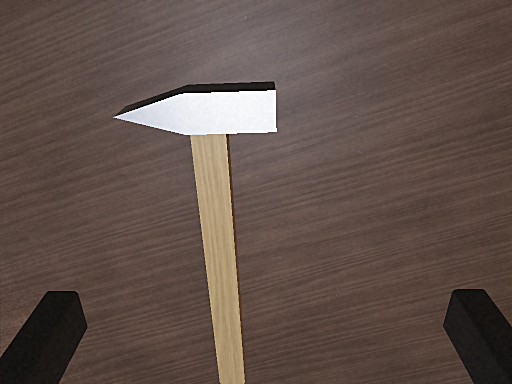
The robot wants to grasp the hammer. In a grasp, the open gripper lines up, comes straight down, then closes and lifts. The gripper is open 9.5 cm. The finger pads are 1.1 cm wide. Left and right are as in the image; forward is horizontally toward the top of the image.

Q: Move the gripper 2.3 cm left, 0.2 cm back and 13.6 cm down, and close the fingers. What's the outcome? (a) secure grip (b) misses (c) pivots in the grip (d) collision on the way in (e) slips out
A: a

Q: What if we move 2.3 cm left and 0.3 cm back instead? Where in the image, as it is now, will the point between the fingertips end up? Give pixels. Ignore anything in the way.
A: [175, 317]

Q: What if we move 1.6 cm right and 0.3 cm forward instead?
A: [326, 299]

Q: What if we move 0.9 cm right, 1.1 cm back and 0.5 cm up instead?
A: [298, 354]

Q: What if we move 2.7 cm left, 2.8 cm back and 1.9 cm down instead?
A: [181, 329]

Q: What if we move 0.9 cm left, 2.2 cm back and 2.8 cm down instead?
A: [238, 297]

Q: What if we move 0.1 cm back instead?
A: [263, 311]

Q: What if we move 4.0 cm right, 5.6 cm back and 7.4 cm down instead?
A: [343, 286]

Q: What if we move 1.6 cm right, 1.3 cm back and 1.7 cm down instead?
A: [314, 301]
